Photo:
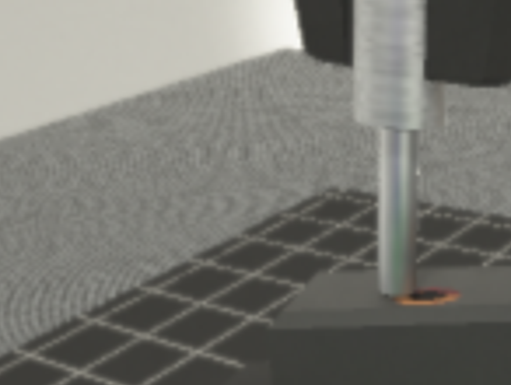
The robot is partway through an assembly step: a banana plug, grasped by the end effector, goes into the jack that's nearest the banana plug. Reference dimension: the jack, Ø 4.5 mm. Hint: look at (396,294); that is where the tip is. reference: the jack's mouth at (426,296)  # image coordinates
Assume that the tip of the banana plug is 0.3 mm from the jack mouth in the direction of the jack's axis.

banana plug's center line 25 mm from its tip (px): (402,46)
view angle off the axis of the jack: 76 degrees
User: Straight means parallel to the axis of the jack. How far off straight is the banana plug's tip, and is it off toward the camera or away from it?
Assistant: 5°, away from the camera
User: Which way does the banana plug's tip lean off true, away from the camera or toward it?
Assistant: Away
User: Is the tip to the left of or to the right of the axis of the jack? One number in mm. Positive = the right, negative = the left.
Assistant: -3.2
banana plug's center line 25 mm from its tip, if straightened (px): (376,45)
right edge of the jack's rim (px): (447,294)
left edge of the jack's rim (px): (405,297)
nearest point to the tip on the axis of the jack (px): (426,293)
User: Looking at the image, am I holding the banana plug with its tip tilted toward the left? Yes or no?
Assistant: Yes
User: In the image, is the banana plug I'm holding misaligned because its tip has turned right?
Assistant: No
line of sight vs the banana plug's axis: 71 degrees
